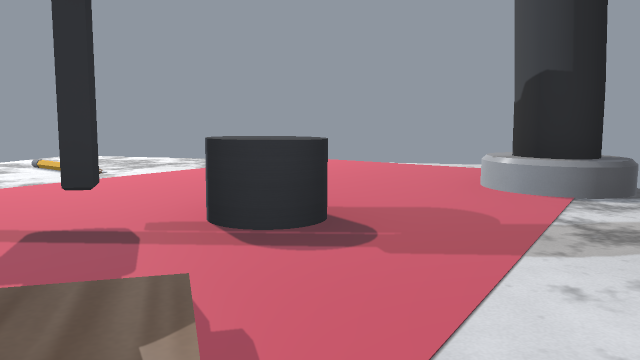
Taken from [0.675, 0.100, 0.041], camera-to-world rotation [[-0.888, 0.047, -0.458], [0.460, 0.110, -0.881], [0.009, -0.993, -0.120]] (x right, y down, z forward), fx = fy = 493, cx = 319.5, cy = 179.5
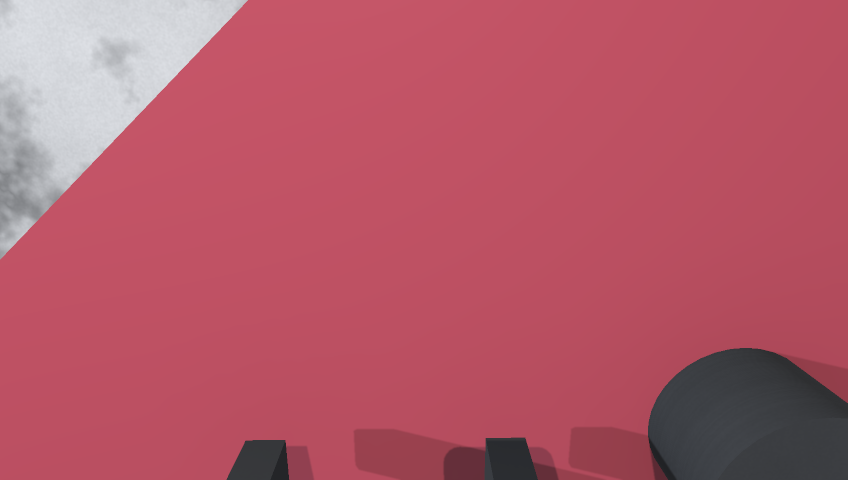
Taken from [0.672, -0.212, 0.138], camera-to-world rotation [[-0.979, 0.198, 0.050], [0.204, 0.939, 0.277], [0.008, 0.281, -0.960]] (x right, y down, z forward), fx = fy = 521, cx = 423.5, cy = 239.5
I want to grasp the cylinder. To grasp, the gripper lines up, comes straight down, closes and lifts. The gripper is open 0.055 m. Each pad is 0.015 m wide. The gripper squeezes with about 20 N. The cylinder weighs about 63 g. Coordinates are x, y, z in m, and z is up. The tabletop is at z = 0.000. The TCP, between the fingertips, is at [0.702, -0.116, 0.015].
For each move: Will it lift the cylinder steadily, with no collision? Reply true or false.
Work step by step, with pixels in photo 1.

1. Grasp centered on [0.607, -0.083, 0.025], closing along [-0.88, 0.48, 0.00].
Open fingertips: [188, 160] and [328, 162]
Their height above the table: 0.025 m
Way in: clear.
The fingers overlap it by 0.009 m from their tips.
Width at the pads: 0.047 m
Once gripped, the pads press on it about 20° from head-on.
Weight: about 63 g
Center of mass: [267, 177], 0.015 m horizontally from the middle of where it's gripped
The pads can hold that.
Answer: true
